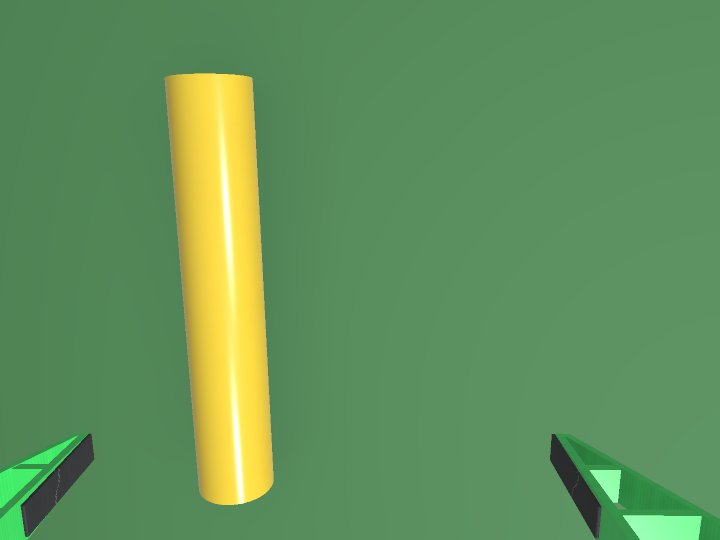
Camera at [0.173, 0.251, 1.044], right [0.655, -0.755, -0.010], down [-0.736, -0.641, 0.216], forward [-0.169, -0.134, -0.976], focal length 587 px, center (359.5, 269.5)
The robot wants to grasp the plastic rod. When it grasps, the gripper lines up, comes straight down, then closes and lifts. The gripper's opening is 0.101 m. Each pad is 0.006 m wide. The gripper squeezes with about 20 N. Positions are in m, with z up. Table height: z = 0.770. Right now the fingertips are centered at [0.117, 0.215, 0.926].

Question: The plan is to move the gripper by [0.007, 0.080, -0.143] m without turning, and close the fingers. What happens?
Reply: It's held firmly, and lifts cleanly.

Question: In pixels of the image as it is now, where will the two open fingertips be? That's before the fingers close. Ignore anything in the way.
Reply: [101, 160] and [331, 159]
